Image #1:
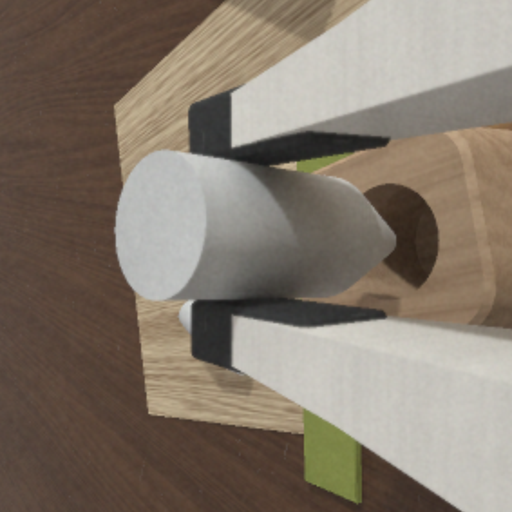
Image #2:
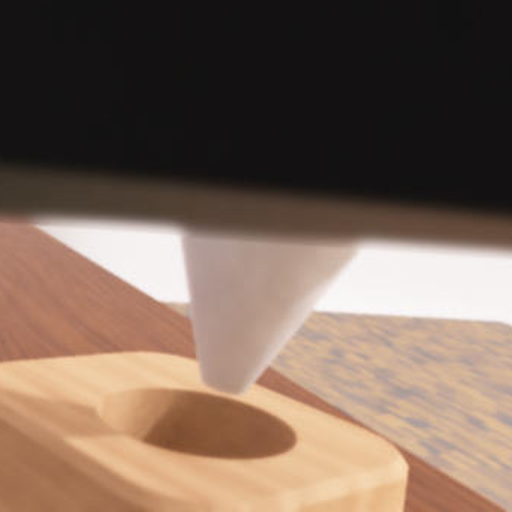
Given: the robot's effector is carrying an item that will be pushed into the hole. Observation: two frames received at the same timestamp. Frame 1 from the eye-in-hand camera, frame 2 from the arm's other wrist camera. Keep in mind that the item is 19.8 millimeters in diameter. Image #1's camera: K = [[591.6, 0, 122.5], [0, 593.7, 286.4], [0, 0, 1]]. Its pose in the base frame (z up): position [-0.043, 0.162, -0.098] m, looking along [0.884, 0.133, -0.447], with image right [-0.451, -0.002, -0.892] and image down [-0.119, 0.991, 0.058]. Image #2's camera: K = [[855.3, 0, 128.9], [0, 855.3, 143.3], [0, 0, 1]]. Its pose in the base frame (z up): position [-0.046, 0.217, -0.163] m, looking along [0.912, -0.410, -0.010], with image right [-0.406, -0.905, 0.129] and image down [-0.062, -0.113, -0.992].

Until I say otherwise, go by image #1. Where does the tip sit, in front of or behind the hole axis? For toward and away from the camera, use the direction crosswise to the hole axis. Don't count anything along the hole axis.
in front

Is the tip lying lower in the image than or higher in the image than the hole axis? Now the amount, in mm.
0.1 mm higher

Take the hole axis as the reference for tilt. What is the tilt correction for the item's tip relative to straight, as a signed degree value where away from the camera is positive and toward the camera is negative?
-7°

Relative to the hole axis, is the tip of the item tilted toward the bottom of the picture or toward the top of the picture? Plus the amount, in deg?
4° down
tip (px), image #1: (383, 242)
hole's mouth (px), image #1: (385, 242)
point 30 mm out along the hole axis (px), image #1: (262, 246)
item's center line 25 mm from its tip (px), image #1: (291, 235)
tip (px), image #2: (223, 384)
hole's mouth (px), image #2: (196, 419)
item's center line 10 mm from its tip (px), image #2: (246, 295)
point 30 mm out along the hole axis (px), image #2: (231, 150)
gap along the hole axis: 5.2 mm
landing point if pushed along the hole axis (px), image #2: (216, 432)
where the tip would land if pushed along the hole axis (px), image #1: (403, 241)
